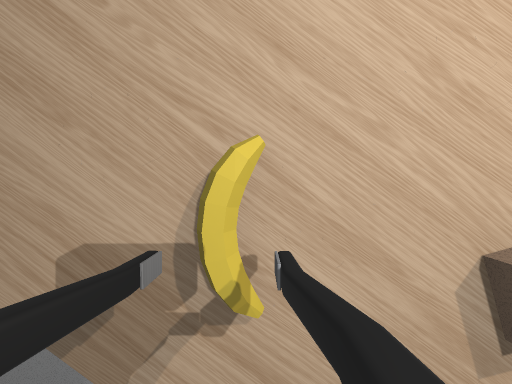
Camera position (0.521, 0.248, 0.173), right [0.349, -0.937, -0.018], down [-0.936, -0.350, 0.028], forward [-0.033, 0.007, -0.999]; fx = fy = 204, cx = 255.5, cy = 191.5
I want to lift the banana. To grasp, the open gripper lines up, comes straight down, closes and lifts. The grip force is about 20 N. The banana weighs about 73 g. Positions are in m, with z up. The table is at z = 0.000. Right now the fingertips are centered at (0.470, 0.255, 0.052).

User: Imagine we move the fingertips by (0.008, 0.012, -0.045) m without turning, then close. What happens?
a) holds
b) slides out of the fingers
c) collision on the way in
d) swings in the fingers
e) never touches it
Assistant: a

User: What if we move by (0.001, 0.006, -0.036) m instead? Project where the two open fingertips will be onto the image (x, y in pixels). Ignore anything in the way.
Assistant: (177, 240) and (264, 240)

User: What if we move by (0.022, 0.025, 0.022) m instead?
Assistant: (109, 218) and (246, 218)
